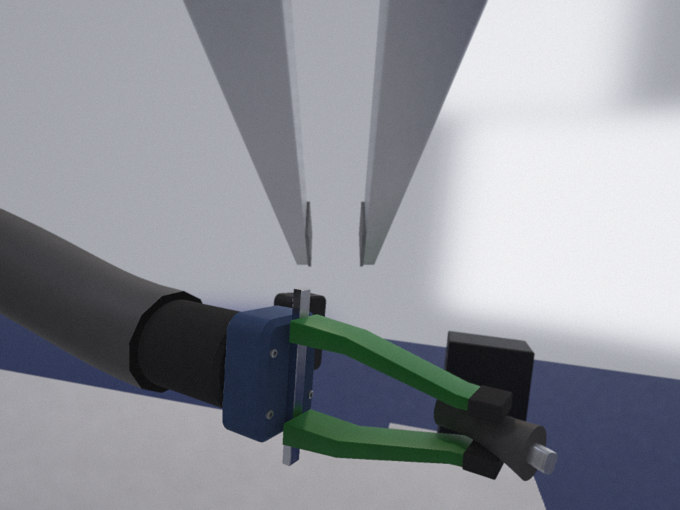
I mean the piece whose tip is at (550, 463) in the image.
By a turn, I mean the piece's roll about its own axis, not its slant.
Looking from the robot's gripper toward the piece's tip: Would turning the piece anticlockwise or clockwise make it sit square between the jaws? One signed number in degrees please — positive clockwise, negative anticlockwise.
17
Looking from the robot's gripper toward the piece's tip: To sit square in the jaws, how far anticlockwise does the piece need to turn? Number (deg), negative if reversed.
-17
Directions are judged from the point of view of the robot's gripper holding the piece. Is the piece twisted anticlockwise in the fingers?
Yes
